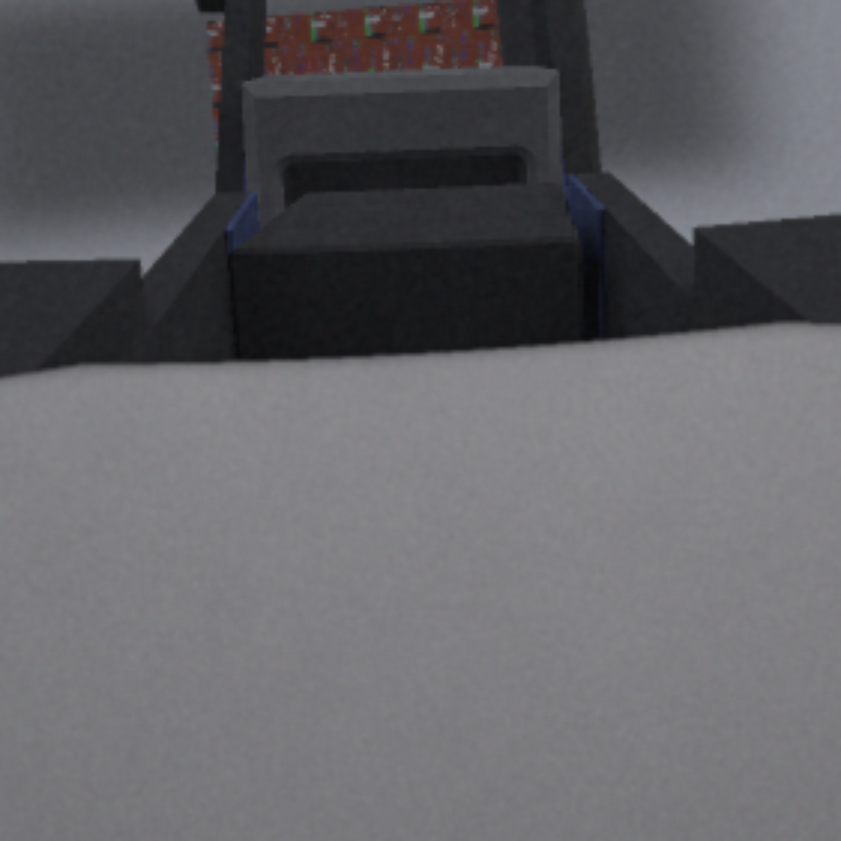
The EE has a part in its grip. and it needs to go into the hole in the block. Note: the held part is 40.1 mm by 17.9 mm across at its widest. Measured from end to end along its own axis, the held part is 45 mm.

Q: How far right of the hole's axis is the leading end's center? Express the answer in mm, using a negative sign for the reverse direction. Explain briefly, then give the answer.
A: Leading end at [434, 245], hole at [406, 216]
Gap along the axis ≈ 18.0 mm
Pushed straight in, it lands at [431, 225]
Its miss has a component of 24.4 px right
Scale that way ≈ 5.95 px/mm
Offset = 24.4 / 5.95 = 4.1 mm
=> 4.1
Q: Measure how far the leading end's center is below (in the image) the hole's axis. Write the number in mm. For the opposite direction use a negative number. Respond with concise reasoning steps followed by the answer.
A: Leading end at [434, 245], hole at [406, 216]
Gap along the axis ≈ 18.0 mm
Pushed straight in, it lands at [431, 225]
Its miss has a component of 9.7 px down in the image
Scale that way ≈ 5.86 px/mm
Offset = 9.7 / 5.86 = 1.7 mm
=> 1.7
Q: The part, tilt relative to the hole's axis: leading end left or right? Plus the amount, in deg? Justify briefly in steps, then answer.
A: Leading end at [434, 245]
30 mm back along its center line: [417, 290]
If it were straight, that would be at [441, 289]
The difference has a component of 24.3 px left
At about 7.97 px/mm, that's 24.3 / 7.97 = 3.0 mm
Its back end leans asin(3.0 / 30) = 6° that way, so its leading end points right
=> Right, 6°
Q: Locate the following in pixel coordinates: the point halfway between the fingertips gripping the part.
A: [416, 260]
